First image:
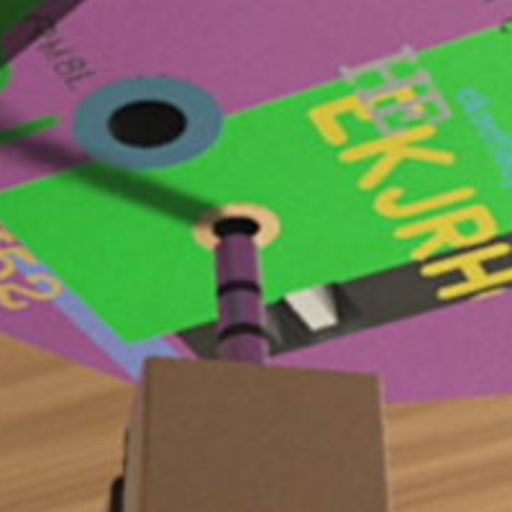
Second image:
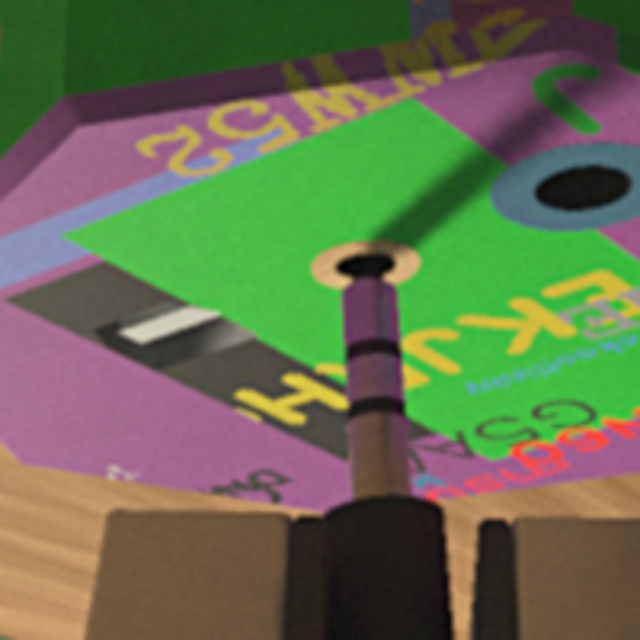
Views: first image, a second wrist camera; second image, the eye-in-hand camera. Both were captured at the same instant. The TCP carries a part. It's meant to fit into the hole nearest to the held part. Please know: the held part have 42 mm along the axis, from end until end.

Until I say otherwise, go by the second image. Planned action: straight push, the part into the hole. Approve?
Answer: Yes. It's lined up and straight, so slide it straight in.
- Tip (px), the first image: x=235, y=242
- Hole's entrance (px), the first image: x=235, y=228
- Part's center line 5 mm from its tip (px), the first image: x=239, y=301
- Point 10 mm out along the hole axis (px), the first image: x=245, y=347
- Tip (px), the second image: x=368, y=284
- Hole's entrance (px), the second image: x=365, y=265
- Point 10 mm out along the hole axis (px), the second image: x=376, y=425
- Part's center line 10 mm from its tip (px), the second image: x=378, y=446
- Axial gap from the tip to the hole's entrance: 1.3 mm
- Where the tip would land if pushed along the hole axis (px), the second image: x=367, y=264
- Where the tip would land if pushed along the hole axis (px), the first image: x=233, y=227
